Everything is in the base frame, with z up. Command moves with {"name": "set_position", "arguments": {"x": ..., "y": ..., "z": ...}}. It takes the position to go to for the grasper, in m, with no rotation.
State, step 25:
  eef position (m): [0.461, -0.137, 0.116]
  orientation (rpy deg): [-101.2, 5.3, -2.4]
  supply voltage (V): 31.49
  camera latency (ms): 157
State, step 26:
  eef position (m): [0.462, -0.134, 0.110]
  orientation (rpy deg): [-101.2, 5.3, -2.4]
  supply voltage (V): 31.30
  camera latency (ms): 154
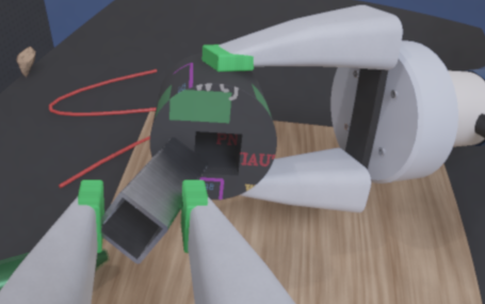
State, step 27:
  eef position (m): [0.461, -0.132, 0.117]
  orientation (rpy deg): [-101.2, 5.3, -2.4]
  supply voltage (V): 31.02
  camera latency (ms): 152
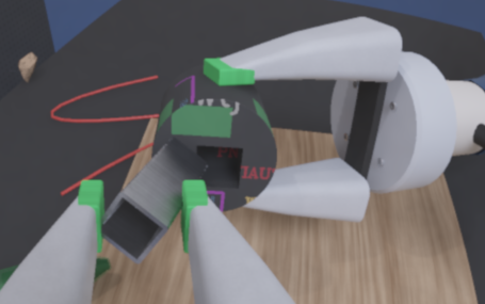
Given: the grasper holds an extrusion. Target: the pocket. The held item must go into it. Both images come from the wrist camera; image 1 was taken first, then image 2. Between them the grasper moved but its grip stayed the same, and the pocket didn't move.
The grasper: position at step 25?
[0.461, -0.137, 0.116]
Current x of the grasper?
0.461
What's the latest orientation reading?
[-101.2, 5.3, -2.4]
